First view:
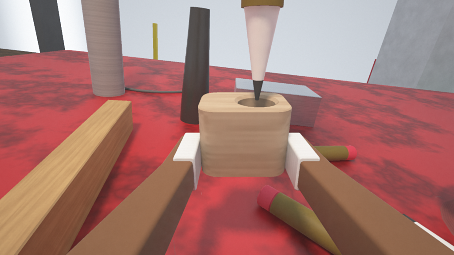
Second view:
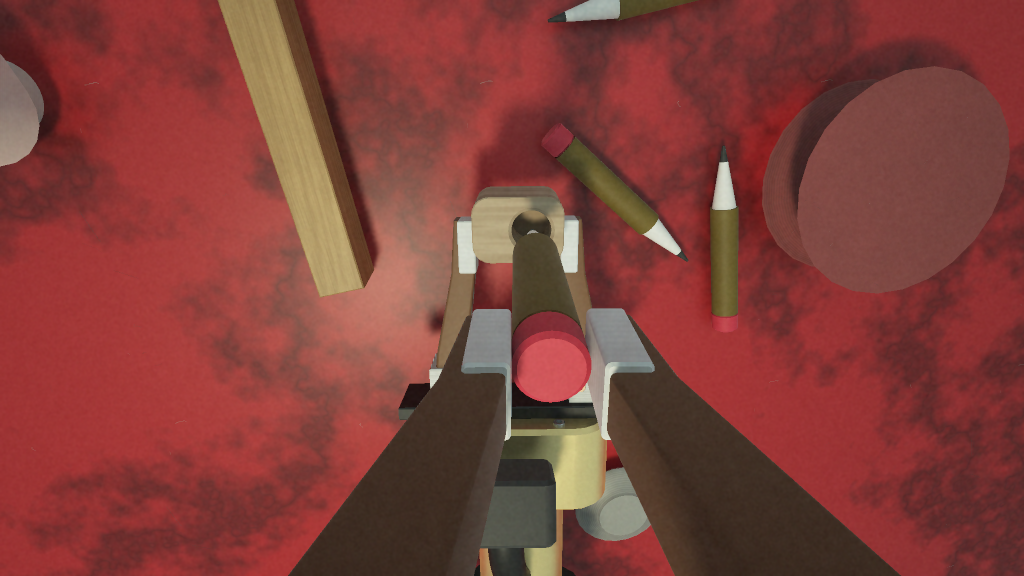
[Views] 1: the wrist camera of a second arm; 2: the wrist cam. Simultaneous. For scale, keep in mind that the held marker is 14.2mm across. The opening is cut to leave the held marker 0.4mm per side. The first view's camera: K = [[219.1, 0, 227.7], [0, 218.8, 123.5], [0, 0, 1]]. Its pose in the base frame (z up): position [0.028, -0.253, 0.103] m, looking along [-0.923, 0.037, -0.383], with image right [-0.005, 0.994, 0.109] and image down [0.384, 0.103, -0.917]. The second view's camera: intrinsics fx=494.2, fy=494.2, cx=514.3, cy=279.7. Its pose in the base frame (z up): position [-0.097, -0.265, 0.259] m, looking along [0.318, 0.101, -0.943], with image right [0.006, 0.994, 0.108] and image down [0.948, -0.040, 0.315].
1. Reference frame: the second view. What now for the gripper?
It's lined up and straight, so push it straight in.
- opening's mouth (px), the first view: [256, 100]
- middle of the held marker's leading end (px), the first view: [256, 99]
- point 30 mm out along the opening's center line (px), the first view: [260, 16]
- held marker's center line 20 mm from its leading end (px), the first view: [259, 46]
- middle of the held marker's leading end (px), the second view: [532, 230]
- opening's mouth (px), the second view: [531, 230]
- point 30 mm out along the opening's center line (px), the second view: [534, 252]
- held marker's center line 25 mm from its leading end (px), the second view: [534, 248]
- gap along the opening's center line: 0 mm
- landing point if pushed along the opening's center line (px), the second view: [532, 230]
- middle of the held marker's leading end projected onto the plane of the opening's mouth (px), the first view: [256, 100]
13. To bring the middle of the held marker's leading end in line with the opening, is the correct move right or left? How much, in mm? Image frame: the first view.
0 mm
